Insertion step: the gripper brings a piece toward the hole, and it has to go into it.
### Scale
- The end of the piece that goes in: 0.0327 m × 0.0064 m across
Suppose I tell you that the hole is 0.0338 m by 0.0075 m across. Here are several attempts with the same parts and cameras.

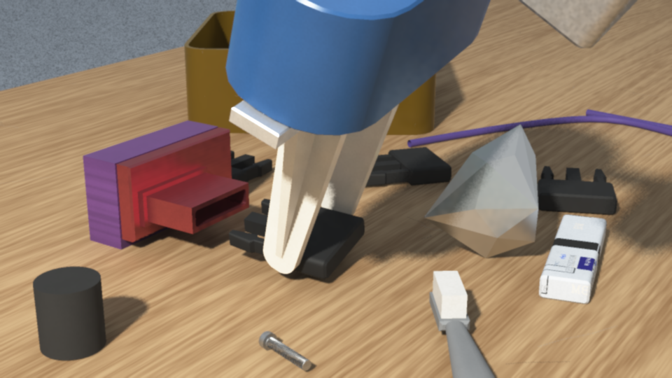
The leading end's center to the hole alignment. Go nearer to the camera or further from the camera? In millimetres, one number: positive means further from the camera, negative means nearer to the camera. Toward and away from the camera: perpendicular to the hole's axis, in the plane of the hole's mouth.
-5
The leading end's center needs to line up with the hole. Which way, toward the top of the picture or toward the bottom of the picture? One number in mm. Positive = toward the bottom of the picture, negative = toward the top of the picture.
-3
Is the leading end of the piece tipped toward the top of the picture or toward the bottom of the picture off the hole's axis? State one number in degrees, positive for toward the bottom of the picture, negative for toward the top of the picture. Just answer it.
-1
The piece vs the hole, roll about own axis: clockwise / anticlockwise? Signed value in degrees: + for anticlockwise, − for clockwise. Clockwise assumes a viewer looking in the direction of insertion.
12
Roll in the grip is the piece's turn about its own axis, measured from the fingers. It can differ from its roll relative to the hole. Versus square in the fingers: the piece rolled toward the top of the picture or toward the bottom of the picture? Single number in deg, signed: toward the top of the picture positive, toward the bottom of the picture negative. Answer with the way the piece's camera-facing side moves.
0
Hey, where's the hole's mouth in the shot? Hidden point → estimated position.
[221, 207]
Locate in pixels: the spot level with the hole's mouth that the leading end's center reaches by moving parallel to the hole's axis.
[226, 215]
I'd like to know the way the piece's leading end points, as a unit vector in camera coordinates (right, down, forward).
[-0.89, -0.22, 0.40]

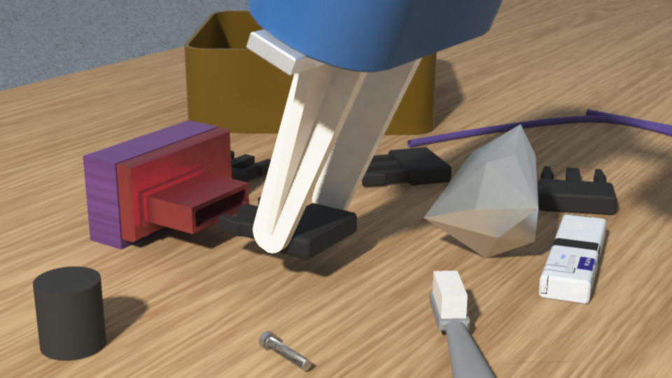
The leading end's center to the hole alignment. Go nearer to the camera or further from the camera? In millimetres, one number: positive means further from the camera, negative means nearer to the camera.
0
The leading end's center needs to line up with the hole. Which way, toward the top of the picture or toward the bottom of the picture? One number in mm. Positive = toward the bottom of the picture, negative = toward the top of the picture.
0
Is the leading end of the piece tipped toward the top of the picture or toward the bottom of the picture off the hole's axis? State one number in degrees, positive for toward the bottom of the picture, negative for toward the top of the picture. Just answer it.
0
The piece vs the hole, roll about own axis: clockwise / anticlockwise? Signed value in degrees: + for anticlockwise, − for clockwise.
0
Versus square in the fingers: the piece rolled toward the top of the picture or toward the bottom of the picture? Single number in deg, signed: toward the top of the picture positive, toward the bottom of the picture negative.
0
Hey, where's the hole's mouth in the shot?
[221, 207]
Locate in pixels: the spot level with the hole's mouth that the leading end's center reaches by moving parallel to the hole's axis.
[221, 207]
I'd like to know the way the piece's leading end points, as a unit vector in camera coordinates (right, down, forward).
[-0.83, -0.19, 0.52]

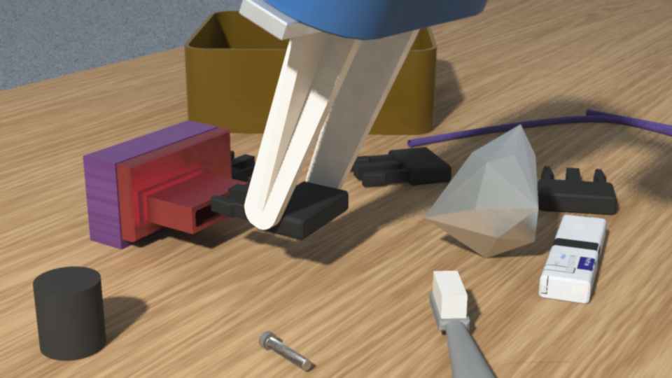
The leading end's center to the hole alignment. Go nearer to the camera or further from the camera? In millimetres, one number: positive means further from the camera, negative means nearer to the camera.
3
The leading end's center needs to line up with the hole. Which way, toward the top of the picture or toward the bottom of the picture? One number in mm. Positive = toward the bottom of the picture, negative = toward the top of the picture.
7
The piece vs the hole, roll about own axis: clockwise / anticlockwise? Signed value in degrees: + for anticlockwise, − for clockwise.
2
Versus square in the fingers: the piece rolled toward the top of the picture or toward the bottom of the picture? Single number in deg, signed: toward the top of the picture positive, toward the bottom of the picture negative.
-4
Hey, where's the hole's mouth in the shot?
[221, 207]
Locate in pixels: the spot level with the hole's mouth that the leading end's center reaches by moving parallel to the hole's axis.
[221, 190]
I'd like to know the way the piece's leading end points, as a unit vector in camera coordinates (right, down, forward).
[-0.85, -0.19, 0.48]

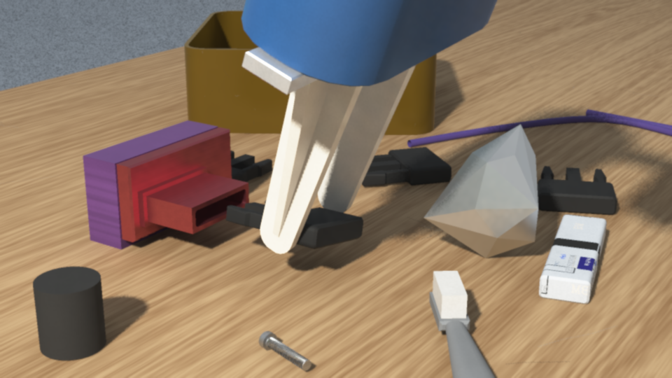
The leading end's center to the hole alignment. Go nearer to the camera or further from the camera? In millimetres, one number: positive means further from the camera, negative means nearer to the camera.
-4
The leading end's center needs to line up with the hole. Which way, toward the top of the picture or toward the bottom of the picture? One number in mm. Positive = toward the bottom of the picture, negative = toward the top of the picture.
2
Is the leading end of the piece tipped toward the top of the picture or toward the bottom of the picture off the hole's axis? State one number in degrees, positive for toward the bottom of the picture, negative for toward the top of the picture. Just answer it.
0
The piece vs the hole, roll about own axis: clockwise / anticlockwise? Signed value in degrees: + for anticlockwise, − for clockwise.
-12
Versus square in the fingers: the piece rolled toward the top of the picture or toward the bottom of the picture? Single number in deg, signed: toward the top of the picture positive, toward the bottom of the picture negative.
17
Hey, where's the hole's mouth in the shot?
[221, 207]
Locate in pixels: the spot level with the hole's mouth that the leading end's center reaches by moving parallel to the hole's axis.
[227, 204]
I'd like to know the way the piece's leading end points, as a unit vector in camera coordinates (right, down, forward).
[-0.83, -0.19, 0.52]

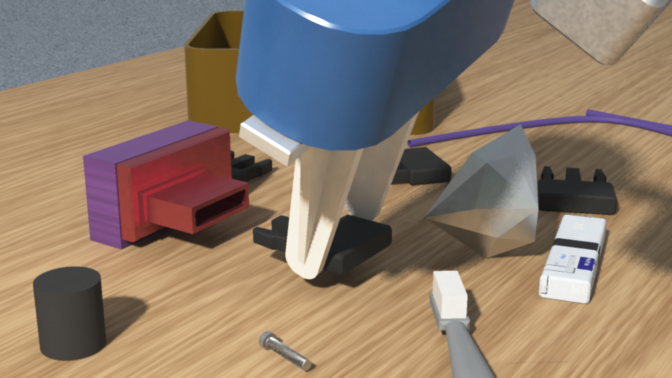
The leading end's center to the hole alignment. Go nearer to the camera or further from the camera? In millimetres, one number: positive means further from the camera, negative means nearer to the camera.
-6
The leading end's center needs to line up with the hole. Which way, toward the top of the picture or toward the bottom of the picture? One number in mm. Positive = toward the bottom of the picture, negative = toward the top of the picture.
-1
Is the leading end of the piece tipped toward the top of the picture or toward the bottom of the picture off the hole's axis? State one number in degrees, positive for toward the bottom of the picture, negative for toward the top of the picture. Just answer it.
-1
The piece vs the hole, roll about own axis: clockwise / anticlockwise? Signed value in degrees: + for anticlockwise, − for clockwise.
2
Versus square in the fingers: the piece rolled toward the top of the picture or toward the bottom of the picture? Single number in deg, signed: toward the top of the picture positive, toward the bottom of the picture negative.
13
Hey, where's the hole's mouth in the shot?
[221, 207]
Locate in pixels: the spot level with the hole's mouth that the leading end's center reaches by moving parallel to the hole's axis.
[228, 212]
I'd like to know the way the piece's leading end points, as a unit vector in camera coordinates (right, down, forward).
[-0.81, -0.20, 0.55]

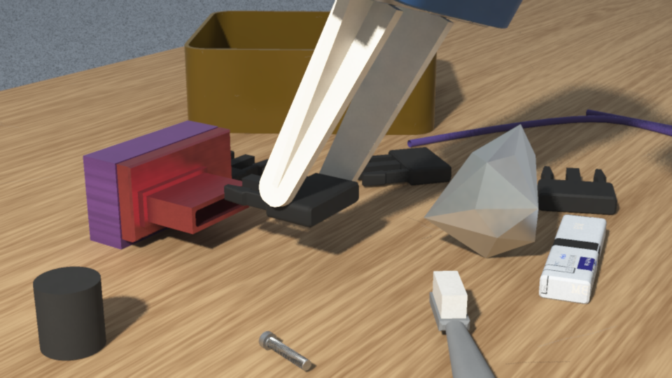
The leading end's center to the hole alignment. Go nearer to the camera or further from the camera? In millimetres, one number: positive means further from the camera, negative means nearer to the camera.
-6
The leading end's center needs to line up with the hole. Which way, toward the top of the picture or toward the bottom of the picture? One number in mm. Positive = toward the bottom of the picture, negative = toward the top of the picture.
13
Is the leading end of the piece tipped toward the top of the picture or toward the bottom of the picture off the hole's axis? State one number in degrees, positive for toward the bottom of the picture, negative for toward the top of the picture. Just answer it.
0
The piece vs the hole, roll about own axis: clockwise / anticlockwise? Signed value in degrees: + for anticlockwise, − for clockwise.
1
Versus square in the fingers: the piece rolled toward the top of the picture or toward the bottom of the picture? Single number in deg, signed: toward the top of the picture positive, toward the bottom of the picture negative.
-15
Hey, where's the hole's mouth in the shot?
[221, 207]
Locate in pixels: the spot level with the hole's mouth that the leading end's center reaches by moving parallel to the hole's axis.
[237, 180]
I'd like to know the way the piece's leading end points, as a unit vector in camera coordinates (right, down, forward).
[-0.83, -0.19, 0.53]

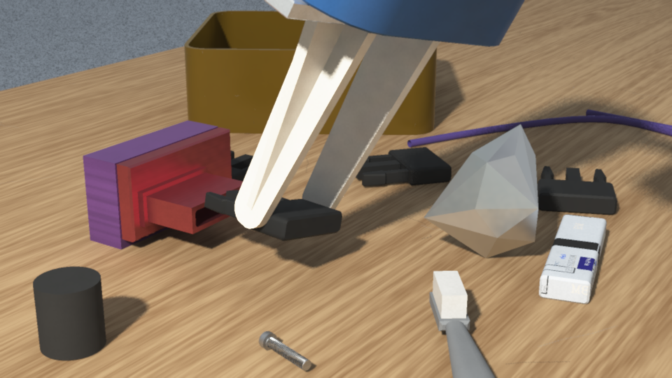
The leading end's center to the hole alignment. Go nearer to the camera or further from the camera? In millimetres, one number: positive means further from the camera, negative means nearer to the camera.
4
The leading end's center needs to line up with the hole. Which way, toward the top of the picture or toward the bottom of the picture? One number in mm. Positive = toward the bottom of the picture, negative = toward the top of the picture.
5
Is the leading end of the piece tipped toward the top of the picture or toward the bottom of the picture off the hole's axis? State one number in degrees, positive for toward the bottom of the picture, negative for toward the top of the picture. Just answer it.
-4
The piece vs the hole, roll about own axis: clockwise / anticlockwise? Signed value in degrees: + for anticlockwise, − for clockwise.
-12
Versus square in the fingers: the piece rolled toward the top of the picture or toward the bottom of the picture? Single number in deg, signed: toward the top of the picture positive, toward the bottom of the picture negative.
0
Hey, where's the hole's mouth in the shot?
[221, 207]
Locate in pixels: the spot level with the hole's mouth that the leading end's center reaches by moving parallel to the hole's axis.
[219, 194]
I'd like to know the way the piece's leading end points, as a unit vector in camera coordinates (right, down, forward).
[-0.77, -0.24, 0.59]

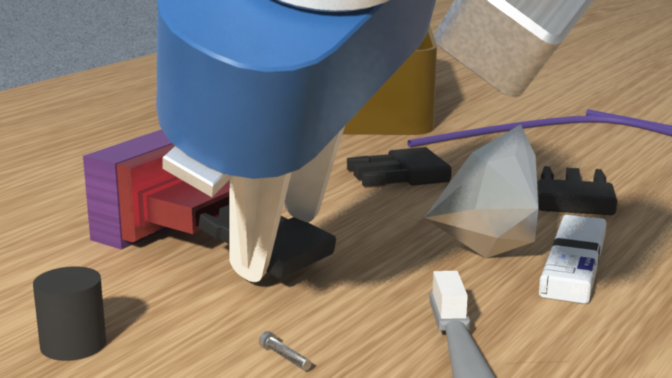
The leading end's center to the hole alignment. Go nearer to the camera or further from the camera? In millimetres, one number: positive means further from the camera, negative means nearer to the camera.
4
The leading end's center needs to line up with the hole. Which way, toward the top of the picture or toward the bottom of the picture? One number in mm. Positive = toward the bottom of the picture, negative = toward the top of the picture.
-2
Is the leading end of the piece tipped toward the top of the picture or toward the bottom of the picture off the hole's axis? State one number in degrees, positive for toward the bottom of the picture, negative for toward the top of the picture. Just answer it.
-11
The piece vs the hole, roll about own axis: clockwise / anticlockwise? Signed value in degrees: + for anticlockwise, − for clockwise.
-2
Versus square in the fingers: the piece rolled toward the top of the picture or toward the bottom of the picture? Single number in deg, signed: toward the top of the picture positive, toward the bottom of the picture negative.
22
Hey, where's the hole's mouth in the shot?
[221, 207]
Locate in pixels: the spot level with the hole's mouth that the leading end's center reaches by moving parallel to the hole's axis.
[214, 210]
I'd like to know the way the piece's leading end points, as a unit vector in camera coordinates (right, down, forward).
[-0.79, -0.37, 0.49]
